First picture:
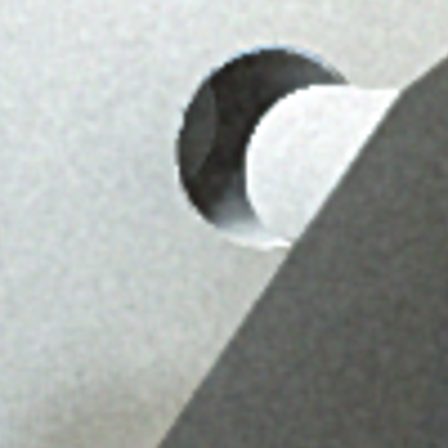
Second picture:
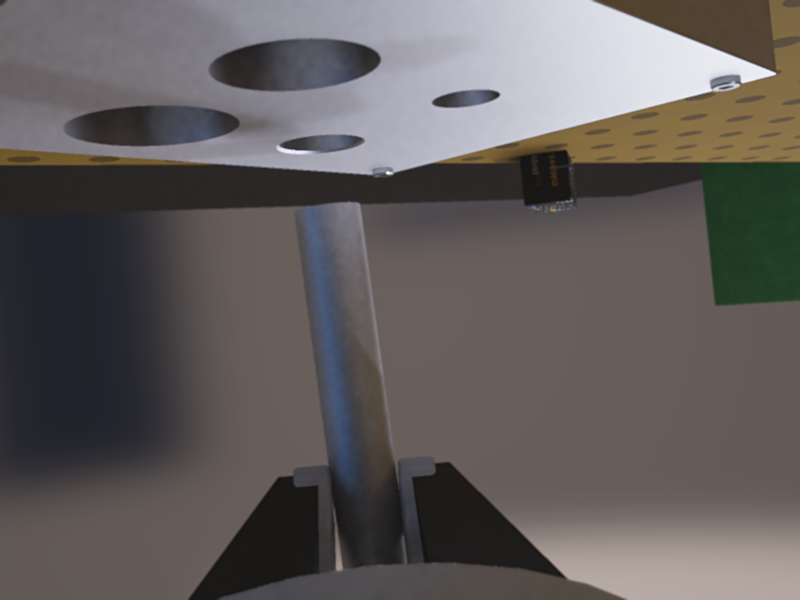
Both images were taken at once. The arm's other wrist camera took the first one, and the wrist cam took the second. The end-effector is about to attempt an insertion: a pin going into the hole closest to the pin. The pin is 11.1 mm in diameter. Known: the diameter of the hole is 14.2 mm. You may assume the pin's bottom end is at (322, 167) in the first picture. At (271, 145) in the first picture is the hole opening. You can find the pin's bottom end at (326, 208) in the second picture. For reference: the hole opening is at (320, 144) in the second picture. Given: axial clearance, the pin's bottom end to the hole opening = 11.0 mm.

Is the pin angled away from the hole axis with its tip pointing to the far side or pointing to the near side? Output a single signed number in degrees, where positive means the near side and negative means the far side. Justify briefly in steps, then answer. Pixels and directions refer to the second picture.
If it were straight, the pin would be seen about 83° from end-on
It's seen about 83° from end-on
Its back end leans 83 - 83 = 0°
Final answer: 0
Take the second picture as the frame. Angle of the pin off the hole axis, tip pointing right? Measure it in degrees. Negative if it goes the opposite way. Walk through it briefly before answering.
Tip at (326, 208)
50 mm back along its center line: (367, 503)
If it were straight, that would be at (356, 504)
The difference has a component of 11.1 px right
At about 5.98 px/mm, that's 11.1 / 5.98 = 1.9 mm
Its back end leans asin(1.9 / 50) = 2° that way, so its tip points left
Final answer: -2
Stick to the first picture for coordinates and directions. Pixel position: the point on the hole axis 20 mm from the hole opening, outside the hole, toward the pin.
(380, 163)
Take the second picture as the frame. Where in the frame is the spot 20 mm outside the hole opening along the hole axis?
(332, 262)
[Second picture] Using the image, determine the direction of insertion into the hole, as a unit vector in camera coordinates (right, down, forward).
[-0.10, -0.99, 0.01]
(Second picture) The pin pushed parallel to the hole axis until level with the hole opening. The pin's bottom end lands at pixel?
(320, 143)
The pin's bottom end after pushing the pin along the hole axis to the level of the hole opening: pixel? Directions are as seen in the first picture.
(266, 156)
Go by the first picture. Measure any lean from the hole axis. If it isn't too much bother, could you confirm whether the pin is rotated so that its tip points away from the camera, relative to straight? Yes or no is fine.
Yes
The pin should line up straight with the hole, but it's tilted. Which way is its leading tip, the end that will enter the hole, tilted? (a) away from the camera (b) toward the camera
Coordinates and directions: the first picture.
a
